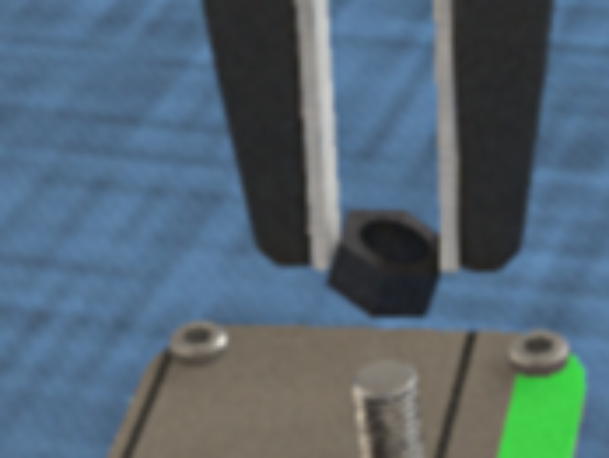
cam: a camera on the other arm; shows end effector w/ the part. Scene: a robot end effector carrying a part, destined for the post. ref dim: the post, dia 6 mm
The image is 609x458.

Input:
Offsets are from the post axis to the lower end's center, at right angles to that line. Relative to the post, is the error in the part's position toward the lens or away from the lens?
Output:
Away from the lens
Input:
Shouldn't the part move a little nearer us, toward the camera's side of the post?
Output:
Yes
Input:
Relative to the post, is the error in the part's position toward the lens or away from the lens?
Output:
Away from the lens
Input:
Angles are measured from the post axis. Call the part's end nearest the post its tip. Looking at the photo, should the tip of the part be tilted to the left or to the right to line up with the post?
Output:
To the right.
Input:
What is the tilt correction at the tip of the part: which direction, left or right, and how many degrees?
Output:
Right, 20°
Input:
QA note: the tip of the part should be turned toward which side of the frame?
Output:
Right
